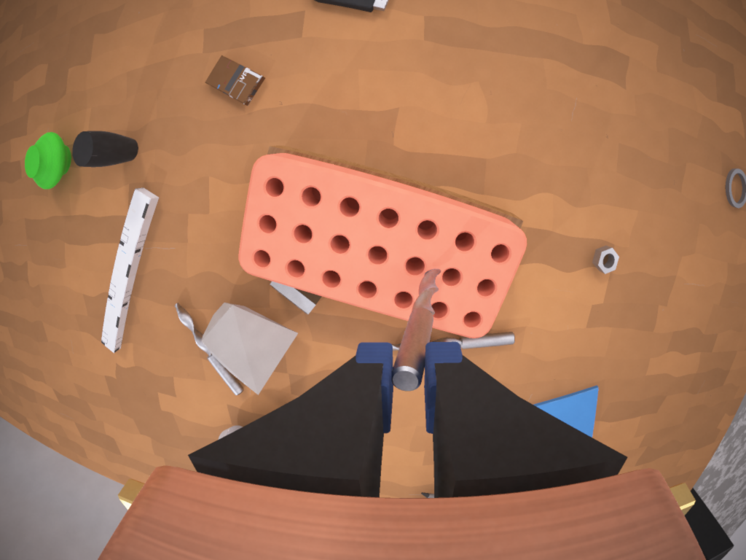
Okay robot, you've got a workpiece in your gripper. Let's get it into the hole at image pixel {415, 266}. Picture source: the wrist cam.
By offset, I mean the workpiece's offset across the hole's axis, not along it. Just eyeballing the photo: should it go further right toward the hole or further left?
It should go further left.

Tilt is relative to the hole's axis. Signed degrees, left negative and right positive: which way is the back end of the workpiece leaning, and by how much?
-9°

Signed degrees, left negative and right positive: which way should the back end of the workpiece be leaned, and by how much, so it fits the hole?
+9°

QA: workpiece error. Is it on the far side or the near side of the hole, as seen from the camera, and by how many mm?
Far side, 2.8 mm

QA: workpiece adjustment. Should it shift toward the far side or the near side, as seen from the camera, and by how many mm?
Near side, 2.8 mm

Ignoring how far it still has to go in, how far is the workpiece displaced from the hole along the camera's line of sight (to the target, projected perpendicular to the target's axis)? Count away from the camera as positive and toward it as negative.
+2.8 mm
